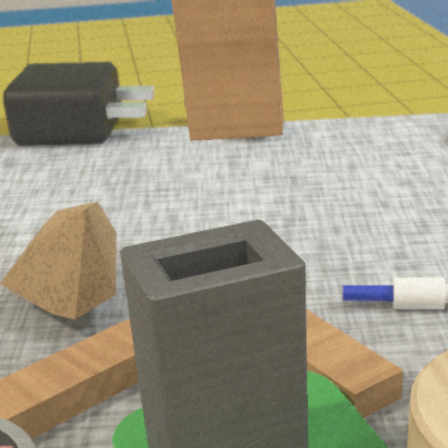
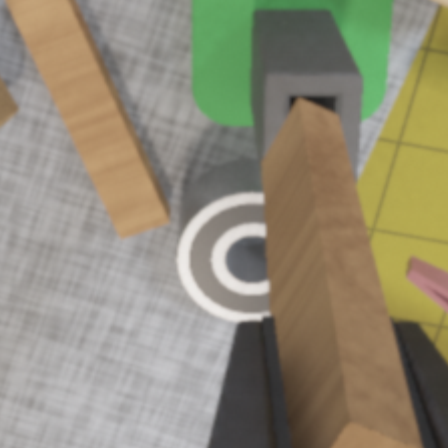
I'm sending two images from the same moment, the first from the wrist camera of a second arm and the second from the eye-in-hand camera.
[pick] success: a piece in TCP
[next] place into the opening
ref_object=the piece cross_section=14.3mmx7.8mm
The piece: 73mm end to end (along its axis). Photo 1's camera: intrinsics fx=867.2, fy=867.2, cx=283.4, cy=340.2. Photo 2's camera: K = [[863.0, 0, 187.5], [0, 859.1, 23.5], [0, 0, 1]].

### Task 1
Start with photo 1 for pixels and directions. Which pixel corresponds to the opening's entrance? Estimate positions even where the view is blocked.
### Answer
[210, 255]
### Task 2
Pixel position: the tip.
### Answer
[237, 130]
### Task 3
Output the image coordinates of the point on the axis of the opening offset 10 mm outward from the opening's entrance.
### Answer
[206, 197]
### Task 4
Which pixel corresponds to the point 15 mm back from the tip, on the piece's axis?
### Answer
[227, 31]
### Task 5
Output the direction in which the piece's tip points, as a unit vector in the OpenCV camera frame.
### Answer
[0.07, 0.85, 0.52]
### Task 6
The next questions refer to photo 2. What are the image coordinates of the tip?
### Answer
[299, 138]
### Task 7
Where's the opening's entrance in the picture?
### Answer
[311, 134]
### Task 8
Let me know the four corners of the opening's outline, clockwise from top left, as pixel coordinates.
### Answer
[290, 97], [337, 98], [332, 169], [287, 169]
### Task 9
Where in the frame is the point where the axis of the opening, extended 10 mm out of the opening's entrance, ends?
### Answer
[318, 157]
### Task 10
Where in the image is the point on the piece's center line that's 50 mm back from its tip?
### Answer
[327, 328]
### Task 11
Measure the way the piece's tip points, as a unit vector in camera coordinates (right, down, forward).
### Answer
[0.05, -0.34, 0.94]
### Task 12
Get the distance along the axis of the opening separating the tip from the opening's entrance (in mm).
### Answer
18 mm
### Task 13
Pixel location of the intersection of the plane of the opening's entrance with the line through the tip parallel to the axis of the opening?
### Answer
[289, 99]
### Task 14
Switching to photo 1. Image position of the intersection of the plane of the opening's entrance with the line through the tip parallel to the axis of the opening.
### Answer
[243, 234]
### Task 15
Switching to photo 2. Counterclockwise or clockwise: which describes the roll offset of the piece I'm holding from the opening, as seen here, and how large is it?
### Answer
Clockwise, 25°.
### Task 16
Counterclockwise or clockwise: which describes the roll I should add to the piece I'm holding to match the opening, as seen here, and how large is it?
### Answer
Counterclockwise, 25°.
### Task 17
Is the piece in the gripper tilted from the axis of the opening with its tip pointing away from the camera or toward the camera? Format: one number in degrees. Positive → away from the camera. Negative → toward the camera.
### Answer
-1
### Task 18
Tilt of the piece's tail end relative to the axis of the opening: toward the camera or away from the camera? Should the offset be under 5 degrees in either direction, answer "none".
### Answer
none
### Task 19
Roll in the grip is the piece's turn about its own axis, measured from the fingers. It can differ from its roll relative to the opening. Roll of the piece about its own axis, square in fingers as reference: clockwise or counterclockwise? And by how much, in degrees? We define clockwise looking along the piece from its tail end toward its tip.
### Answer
clockwise, 25 degrees
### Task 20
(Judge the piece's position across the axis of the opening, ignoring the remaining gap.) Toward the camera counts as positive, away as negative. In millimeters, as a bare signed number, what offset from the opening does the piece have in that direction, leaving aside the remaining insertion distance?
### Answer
9
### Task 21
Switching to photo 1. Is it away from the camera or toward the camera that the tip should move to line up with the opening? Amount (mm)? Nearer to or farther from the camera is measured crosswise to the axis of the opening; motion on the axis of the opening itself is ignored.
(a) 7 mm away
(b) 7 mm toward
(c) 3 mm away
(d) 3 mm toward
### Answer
b
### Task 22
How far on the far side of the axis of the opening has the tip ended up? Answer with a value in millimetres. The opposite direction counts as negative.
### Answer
7
